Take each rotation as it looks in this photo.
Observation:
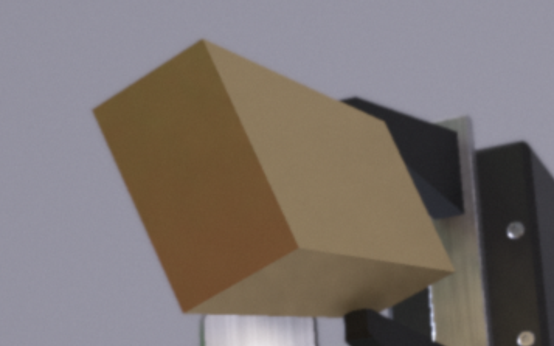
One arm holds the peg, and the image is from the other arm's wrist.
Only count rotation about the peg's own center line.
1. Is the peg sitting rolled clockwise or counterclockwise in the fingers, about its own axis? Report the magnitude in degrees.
counterclockwise, 18°
